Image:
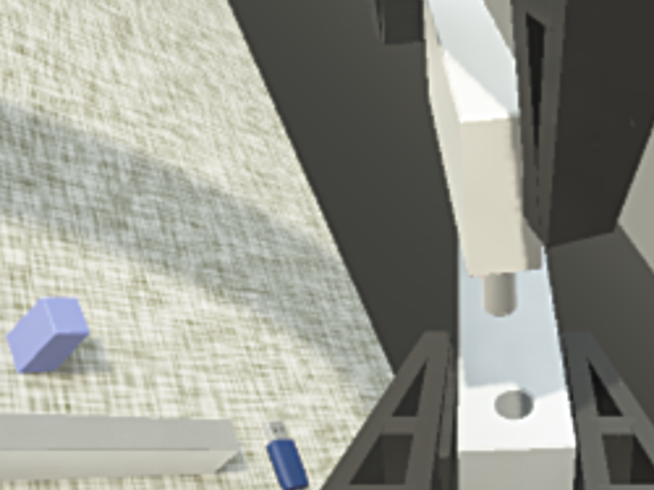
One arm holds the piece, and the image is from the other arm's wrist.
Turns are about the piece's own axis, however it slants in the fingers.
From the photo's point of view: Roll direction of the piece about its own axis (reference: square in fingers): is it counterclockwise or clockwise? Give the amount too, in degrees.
clockwise, 14°

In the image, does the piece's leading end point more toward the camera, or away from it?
away
